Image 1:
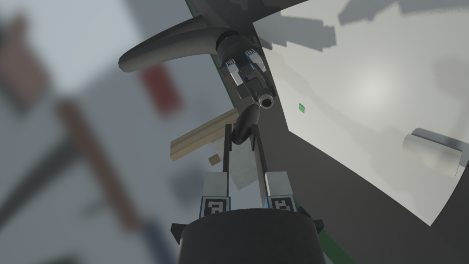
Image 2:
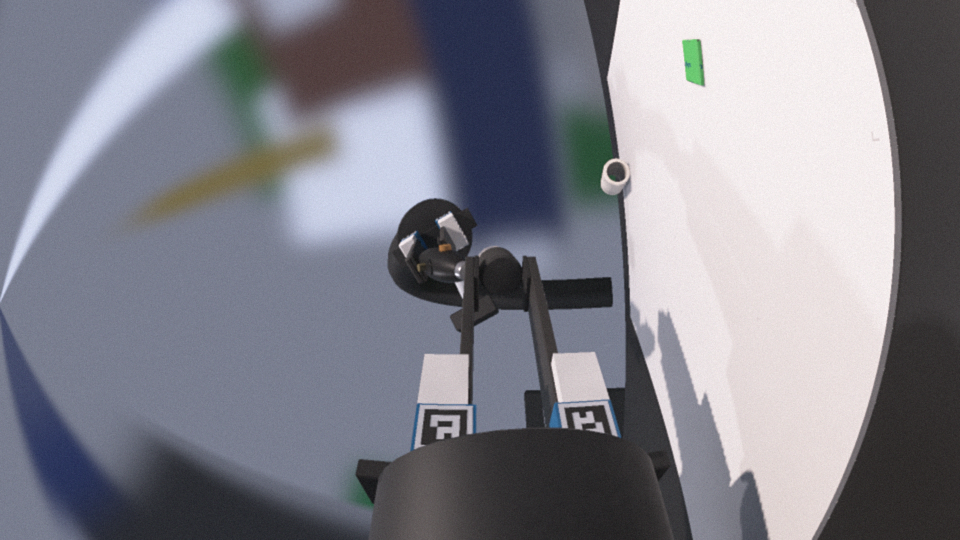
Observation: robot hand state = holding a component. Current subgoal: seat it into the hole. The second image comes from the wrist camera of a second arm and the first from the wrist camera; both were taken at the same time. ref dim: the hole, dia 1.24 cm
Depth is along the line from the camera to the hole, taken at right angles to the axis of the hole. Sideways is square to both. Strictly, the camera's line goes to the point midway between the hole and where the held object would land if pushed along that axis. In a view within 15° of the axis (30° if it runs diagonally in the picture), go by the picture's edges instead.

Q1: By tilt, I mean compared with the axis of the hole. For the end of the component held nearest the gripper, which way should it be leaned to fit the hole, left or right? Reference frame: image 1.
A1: right
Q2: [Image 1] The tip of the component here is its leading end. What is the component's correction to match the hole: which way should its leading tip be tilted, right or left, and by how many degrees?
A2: Left, 20.6 degrees
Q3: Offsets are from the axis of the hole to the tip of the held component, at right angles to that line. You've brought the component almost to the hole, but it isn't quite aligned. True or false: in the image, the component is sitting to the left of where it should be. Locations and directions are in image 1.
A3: True
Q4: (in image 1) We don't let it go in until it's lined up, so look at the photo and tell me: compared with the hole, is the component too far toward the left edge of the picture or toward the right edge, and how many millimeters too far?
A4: Toward the left edge, 14.2 mm
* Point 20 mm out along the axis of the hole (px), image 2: (486, 252)
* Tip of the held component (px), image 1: (256, 105)
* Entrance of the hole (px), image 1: (266, 102)
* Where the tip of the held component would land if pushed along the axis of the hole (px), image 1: (255, 102)
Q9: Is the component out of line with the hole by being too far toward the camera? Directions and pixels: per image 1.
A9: Yes
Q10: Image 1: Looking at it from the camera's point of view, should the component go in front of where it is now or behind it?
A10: behind
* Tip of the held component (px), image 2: (467, 271)
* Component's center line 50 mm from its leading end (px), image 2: (435, 262)
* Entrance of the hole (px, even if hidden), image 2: (493, 262)
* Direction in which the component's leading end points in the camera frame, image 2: [0.47, 0.12, -0.88]
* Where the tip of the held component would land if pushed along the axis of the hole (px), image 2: (469, 275)
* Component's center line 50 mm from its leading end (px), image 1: (243, 128)
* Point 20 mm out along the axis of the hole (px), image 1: (269, 111)
